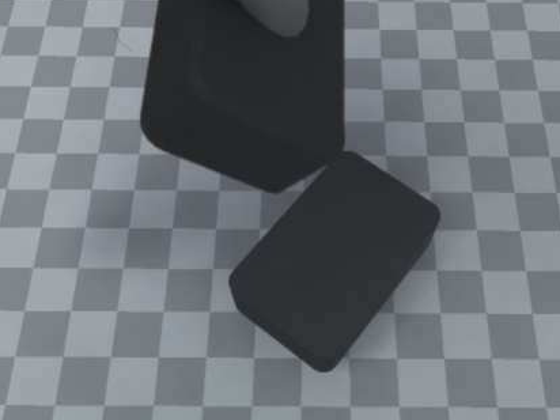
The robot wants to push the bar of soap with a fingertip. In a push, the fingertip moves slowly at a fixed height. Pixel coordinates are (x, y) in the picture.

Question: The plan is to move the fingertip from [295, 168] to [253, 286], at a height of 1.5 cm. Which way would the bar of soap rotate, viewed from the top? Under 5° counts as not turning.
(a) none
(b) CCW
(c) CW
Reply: b

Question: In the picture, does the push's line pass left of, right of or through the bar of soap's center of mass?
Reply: Left of it

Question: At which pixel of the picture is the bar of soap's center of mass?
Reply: [336, 258]

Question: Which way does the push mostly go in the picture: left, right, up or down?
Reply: down
